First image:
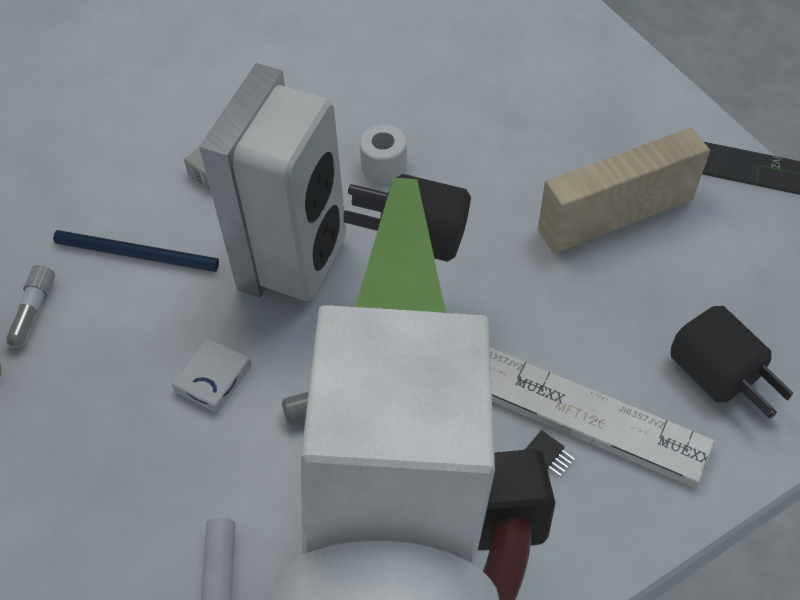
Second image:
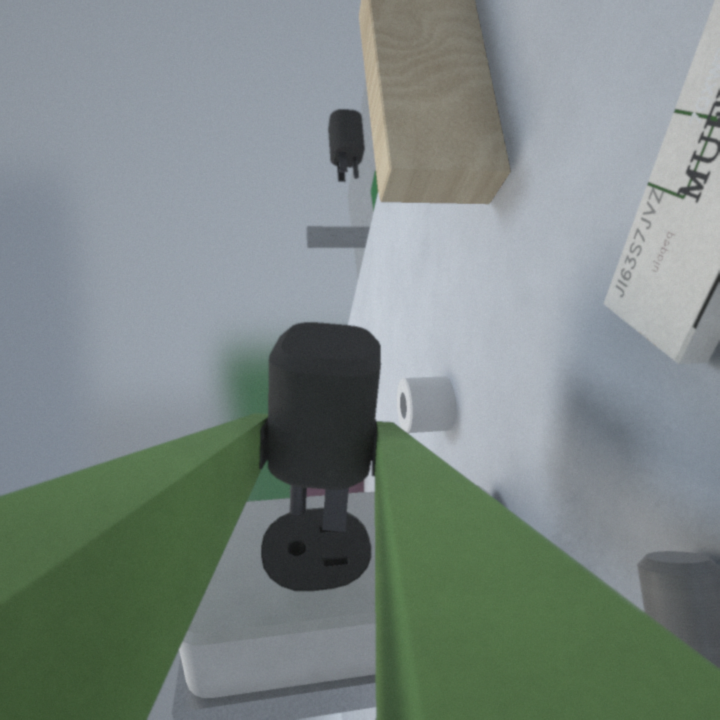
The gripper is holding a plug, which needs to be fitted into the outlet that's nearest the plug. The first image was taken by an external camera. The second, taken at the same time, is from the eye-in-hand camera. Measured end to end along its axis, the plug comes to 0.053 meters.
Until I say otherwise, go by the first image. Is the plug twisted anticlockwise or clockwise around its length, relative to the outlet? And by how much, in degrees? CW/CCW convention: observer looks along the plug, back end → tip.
12° clockwise
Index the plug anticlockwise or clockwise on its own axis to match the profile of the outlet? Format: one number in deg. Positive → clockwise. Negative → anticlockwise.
-12
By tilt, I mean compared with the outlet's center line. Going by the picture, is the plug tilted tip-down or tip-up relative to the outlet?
tip-down
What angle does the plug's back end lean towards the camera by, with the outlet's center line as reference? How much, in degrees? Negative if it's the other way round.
-6
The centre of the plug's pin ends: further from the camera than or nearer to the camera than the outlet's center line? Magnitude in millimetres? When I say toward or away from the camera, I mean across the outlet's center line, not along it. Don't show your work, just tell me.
0.4 mm nearer
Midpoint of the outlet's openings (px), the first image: (320, 187)
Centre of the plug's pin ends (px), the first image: (348, 198)
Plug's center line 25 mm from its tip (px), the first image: (401, 211)
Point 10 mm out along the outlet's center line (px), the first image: (340, 194)
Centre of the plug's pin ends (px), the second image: (318, 513)
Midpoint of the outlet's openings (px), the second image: (316, 545)
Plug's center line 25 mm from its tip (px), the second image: (322, 438)
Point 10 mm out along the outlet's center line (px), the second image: (316, 522)
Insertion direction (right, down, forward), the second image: [-0.05, 0.88, 0.48]
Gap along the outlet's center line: 14.5 mm
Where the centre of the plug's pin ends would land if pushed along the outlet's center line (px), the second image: (317, 548)
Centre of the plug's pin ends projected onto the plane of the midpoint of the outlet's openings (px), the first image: (319, 189)
